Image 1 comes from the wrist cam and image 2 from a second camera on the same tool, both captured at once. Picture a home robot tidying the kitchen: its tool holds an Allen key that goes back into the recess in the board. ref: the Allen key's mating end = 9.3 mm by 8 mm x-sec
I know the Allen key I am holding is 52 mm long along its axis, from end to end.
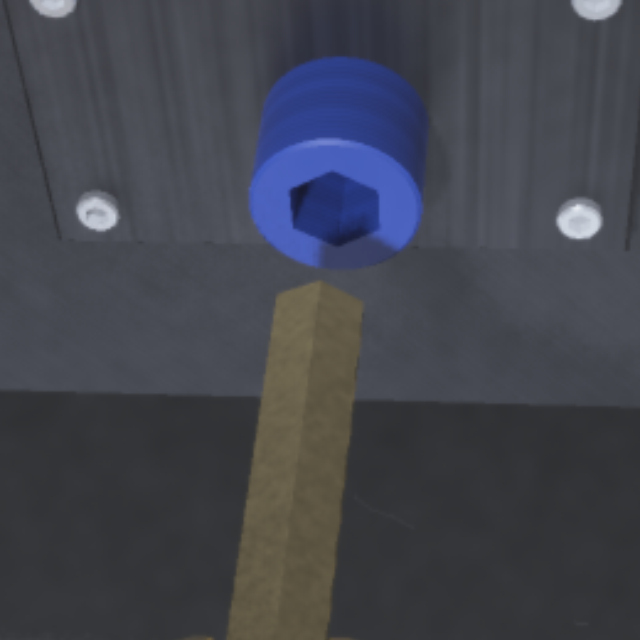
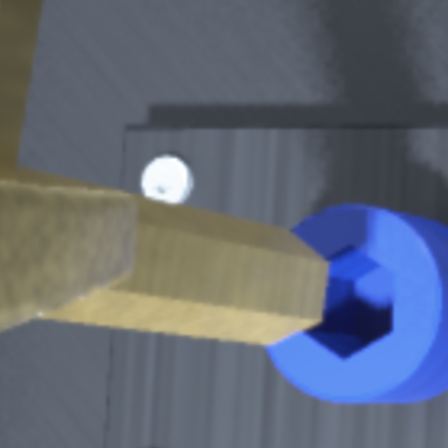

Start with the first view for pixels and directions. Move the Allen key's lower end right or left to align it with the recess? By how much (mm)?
right, 0.2 mm

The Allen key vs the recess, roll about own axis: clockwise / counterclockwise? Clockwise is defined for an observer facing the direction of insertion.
clockwise
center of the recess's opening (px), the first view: (334, 209)
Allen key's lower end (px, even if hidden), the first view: (320, 310)
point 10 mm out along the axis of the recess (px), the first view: (325, 284)
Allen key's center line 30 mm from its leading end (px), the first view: (286, 574)
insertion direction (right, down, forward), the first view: [0.10, -0.83, 0.55]
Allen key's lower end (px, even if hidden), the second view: (282, 287)
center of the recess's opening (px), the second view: (347, 302)
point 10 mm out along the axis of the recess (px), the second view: (294, 296)
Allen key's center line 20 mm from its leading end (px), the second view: (156, 265)
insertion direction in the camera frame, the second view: [0.23, 0.12, 0.97]
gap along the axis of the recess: 12.9 mm
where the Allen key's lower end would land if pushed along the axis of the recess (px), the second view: (350, 296)
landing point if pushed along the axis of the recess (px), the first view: (331, 213)
